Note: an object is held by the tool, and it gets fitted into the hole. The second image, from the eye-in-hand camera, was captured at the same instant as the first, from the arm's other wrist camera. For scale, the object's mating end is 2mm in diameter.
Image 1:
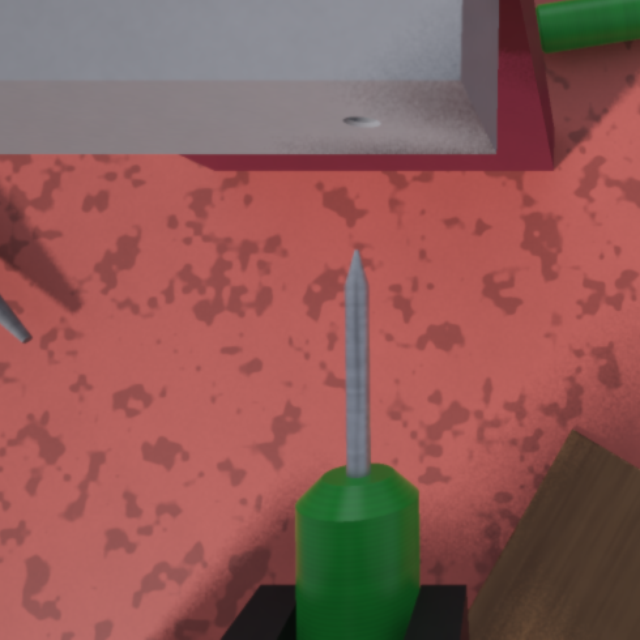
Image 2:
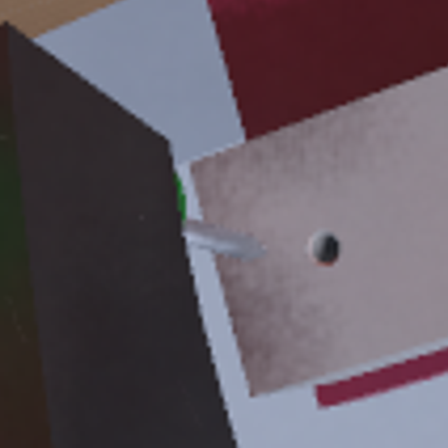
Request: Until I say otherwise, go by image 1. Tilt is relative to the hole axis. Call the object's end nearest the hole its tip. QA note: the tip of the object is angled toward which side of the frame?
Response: Left

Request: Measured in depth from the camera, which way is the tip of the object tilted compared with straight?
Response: Toward the camera

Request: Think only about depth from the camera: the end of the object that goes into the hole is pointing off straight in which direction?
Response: Toward the camera
